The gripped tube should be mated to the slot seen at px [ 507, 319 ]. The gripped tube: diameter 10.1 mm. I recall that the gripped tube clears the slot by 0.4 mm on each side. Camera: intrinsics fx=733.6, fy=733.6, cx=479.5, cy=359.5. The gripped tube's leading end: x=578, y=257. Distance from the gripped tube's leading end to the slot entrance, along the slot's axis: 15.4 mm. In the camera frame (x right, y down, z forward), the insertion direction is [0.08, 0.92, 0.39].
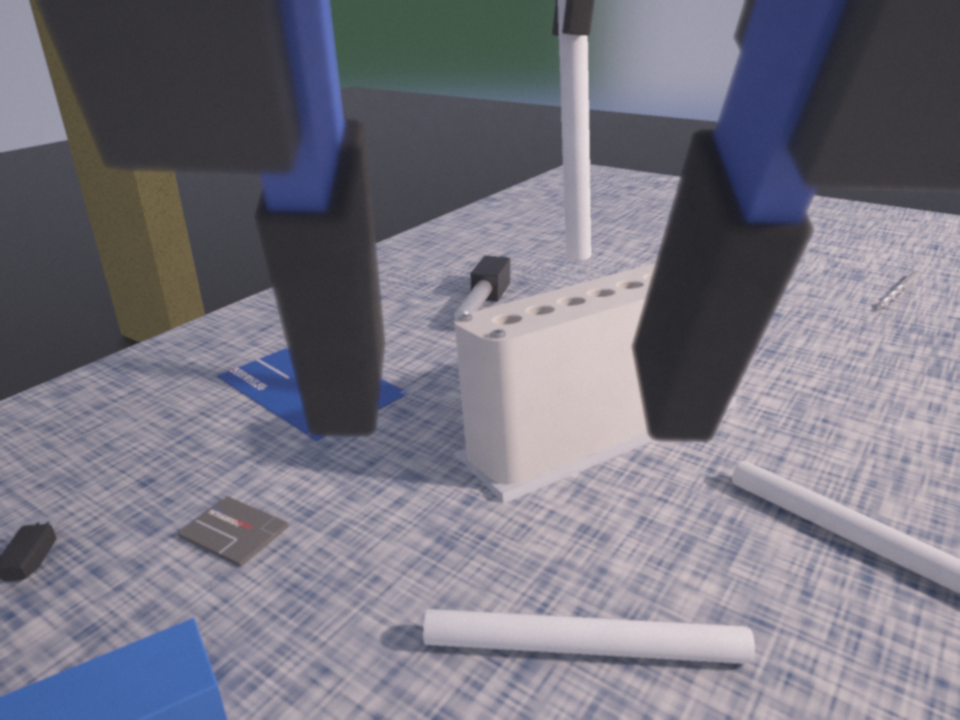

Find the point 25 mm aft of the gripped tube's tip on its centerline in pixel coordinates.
x=576, y=195

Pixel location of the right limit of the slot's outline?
x=521, y=318

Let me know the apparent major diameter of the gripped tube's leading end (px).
23

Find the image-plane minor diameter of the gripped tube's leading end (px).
6

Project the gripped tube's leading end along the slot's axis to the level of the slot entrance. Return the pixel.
x=579, y=293

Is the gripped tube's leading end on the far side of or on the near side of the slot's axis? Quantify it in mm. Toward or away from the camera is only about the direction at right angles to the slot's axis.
26.7 mm to the far side

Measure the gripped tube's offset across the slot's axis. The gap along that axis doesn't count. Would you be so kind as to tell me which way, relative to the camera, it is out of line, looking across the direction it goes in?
Away from the camera
